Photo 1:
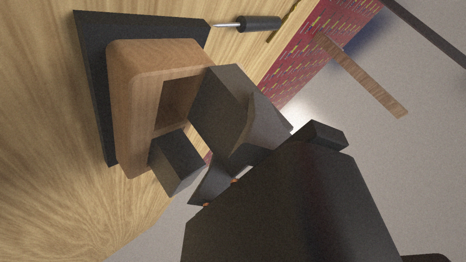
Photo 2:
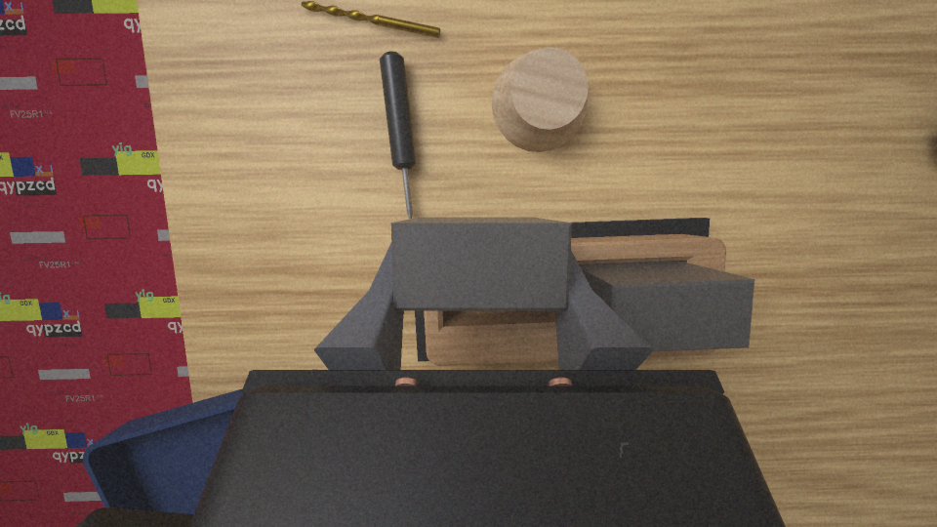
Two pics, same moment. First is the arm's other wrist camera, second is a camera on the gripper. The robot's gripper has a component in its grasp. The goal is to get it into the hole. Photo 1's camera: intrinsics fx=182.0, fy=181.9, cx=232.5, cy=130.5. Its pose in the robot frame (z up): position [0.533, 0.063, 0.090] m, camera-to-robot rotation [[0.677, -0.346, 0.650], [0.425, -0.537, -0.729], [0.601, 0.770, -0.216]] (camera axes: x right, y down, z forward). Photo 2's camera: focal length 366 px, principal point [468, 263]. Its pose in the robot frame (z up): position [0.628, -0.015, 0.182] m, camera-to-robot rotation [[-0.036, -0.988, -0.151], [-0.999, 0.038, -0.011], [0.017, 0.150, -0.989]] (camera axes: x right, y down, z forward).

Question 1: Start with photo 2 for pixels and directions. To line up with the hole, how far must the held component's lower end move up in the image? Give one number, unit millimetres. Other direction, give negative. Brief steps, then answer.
Leading end at [476, 245], hole at [498, 297]
Gap along the axis ≈ 0.5 mm
Pushed straight in, it lands at [476, 245]
Its miss has a component of 51.9 px up in the image
Scale that way ≈ 2.36 px/mm
Offset = 51.9 / 2.36 = 22.0 mm
=> -22.0

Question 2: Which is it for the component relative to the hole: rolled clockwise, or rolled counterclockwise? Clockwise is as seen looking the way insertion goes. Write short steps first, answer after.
Across its leading end, its midline runs from [422, 245] to [530, 245]
Matched to the hole, that would run from [422, 247] to [530, 243]
So it's rolled about 2° clockwise
=> clockwise

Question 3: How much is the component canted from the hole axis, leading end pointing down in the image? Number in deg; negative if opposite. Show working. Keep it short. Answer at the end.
Leading end at [476, 245]
50 mm back along its center line: [480, 264]
If it were straight, that would be at [483, 264]
The difference has a component of 0.2 px down in the image
At about 3.59 px/mm, that's 0.2 / 3.59 = 0.1 mm
Its back end leans asin(0.1 / 50) = 0° that way
=> 0
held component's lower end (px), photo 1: [208, 91]
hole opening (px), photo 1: [177, 107]
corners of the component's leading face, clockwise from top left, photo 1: [208, 66], [233, 63], [209, 108], [187, 115]
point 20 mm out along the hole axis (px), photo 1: [194, 131]
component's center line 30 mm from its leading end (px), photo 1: [235, 124]
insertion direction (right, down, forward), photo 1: [-0.60, -0.77, 0.22]
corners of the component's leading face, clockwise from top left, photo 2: [421, 219], [531, 219], [530, 271], [422, 271]
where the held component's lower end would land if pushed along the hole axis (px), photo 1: [208, 90]

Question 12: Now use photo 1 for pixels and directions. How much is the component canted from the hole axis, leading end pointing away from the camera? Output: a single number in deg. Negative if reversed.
1
